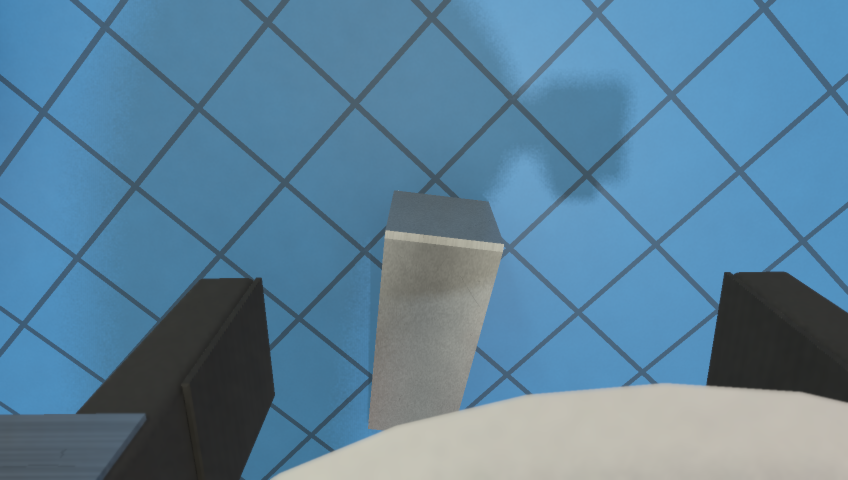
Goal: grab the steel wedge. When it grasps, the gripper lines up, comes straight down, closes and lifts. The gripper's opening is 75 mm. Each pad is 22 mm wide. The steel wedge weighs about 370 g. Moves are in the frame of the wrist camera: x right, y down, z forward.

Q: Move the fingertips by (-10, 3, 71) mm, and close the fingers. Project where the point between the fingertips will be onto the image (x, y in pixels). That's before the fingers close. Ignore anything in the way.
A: (429, 307)

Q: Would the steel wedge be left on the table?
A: No.

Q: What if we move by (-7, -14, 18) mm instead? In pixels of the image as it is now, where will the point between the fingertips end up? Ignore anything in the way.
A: (445, 251)

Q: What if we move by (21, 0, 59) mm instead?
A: (543, 300)

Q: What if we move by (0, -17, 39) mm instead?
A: (472, 234)
